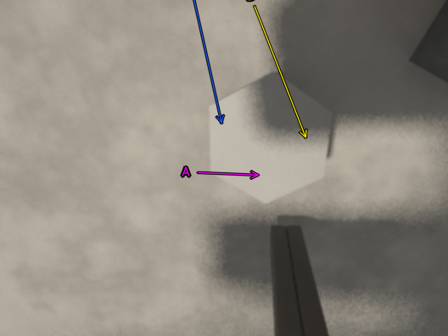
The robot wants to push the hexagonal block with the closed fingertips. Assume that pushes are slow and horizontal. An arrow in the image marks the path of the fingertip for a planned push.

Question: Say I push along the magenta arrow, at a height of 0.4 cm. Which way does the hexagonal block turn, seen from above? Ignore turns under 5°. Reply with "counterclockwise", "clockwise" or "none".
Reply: counterclockwise
